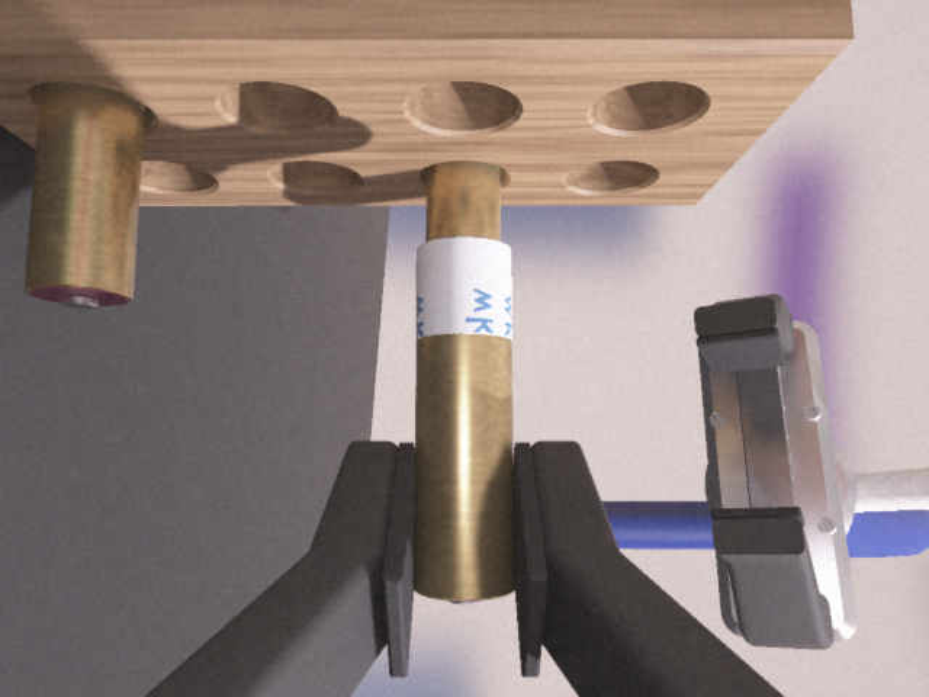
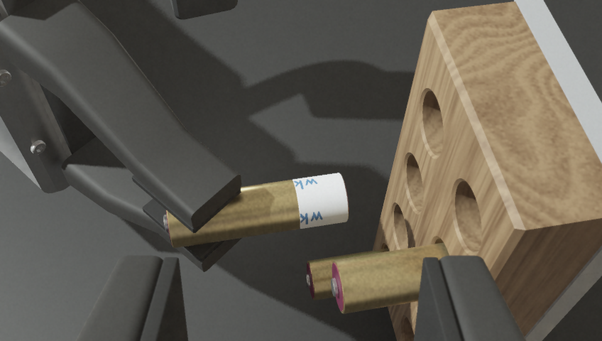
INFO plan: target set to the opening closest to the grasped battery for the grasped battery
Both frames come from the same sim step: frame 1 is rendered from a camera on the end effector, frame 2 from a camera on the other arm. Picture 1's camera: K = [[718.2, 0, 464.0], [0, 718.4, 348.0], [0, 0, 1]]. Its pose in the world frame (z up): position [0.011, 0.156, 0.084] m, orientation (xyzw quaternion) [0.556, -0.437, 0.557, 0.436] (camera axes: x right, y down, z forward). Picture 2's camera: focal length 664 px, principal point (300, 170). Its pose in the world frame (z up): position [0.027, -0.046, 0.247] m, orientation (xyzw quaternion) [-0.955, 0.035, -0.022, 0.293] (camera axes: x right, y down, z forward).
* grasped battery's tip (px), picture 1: (463, 248)
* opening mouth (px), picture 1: (462, 111)
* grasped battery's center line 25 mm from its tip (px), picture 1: (464, 414)
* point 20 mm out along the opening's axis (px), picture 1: (462, 237)
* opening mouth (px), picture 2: (413, 183)
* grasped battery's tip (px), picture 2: (343, 197)
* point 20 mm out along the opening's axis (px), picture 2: (346, 193)
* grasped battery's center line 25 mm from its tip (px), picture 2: (257, 209)
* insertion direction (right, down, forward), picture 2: [0.98, -0.14, 0.12]
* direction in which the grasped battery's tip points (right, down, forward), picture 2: [0.98, -0.14, 0.12]
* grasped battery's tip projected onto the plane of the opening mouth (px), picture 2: (414, 186)
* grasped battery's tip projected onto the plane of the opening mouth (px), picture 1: (463, 115)
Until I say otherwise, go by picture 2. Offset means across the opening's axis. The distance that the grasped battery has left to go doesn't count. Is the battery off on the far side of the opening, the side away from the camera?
No
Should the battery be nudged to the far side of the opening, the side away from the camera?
Yes
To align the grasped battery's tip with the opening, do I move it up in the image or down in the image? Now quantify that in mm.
1.0 mm up
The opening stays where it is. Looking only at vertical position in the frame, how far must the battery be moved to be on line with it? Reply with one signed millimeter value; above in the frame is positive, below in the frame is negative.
+1.0 mm
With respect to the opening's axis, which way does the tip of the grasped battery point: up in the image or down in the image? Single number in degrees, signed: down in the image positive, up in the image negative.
0.0
